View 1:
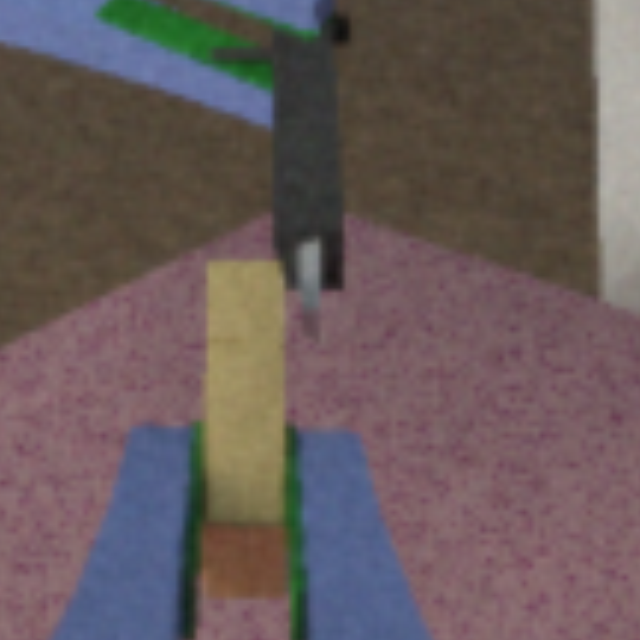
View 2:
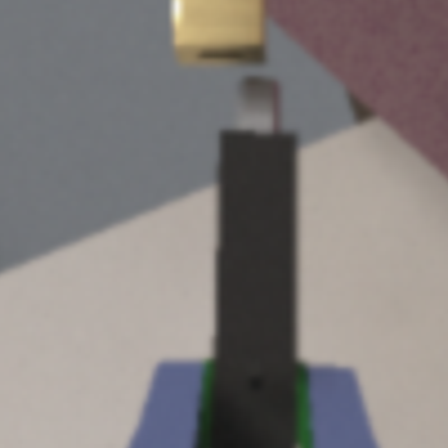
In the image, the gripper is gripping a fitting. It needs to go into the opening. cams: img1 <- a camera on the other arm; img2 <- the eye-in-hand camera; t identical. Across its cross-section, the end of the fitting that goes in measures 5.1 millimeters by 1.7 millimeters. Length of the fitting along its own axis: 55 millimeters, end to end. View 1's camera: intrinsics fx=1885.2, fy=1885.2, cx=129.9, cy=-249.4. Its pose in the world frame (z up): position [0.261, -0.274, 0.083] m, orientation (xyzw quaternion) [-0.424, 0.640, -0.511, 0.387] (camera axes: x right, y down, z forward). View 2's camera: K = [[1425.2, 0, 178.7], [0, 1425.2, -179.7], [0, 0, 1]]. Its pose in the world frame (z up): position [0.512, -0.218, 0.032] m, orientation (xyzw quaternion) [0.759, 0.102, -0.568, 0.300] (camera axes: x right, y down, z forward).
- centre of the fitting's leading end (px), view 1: [311, 324]
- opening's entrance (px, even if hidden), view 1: [245, 299]
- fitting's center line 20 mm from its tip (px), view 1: [306, 150]
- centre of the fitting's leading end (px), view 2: [258, 79]
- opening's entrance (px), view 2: [220, 55]
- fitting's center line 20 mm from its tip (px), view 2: [256, 257]
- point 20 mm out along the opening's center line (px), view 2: [215, 236]
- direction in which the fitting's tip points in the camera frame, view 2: [0.04, -0.86, 0.51]
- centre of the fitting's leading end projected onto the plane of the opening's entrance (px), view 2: [258, 73]
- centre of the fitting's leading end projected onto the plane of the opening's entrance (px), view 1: [311, 331]

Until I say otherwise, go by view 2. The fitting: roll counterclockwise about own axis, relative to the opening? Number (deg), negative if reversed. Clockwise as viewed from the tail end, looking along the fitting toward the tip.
-3

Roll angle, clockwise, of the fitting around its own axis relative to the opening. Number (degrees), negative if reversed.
3

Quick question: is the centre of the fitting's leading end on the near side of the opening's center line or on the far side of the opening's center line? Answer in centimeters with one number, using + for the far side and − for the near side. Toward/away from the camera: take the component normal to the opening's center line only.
0.54

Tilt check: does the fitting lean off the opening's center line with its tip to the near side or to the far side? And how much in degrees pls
0 degrees

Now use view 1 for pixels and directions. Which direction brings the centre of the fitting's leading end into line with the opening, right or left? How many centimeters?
0.56 cm left

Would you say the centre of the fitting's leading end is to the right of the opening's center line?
yes
